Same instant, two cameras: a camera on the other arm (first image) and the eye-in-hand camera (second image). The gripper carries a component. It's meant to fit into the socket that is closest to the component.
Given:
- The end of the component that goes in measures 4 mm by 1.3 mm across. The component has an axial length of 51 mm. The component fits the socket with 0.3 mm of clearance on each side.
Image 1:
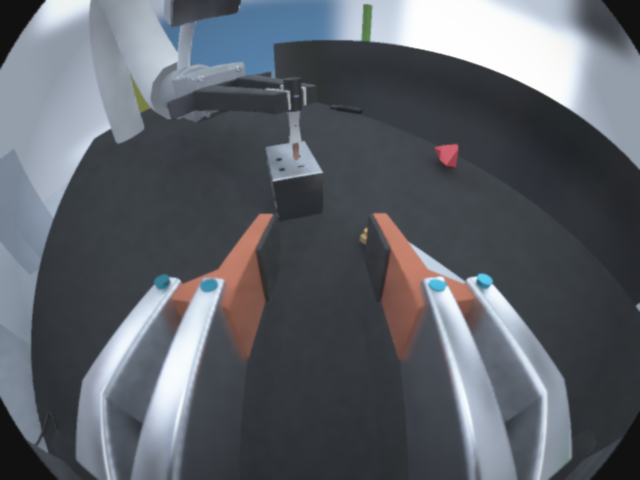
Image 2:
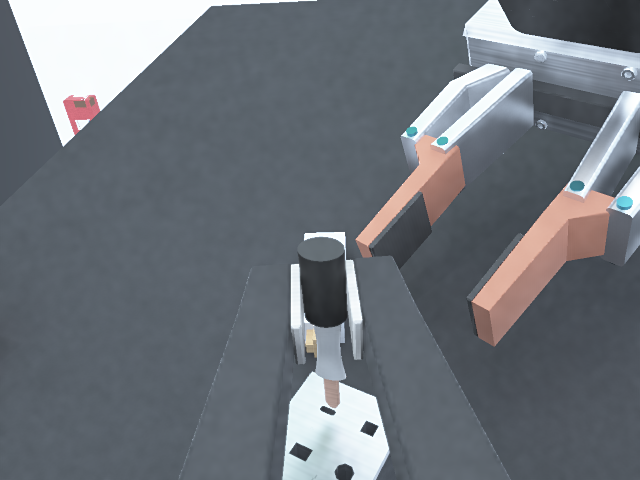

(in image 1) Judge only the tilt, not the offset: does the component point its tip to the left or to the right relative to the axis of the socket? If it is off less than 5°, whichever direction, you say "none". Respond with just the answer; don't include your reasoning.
none
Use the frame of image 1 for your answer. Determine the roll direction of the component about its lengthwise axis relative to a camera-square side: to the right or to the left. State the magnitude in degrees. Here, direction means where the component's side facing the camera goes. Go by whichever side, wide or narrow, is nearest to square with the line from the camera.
Hard to tell from this view: probably between 14° right and 86° right. I'd look again from closer, or from another side.
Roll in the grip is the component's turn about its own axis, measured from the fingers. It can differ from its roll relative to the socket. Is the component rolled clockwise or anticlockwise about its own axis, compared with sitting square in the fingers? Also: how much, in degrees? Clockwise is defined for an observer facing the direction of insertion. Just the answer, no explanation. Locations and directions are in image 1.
20° clockwise
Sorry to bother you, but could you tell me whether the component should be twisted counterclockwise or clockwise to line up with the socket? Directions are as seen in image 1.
Clockwise
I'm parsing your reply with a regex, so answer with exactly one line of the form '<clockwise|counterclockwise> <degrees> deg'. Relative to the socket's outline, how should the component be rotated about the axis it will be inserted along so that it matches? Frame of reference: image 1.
clockwise 12 deg
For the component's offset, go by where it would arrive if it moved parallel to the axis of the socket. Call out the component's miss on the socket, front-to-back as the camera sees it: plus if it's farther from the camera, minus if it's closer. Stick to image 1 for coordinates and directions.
+0.7 mm
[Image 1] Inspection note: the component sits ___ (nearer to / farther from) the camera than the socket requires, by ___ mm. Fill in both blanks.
Farther from, 0.7 mm
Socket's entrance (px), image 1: (301, 166)
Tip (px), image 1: (296, 160)
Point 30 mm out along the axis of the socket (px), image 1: (299, 121)
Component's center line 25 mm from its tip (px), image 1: (294, 122)
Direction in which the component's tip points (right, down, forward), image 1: [-0.01, 0.68, 0.74]
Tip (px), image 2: (333, 407)
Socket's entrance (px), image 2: (327, 410)
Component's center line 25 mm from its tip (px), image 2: (327, 339)
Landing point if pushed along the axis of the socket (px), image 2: (334, 417)
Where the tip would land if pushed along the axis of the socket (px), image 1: (296, 166)
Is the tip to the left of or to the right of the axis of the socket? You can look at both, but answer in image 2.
Right
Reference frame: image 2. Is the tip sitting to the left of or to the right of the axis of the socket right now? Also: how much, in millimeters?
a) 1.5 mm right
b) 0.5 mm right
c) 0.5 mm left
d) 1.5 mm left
a
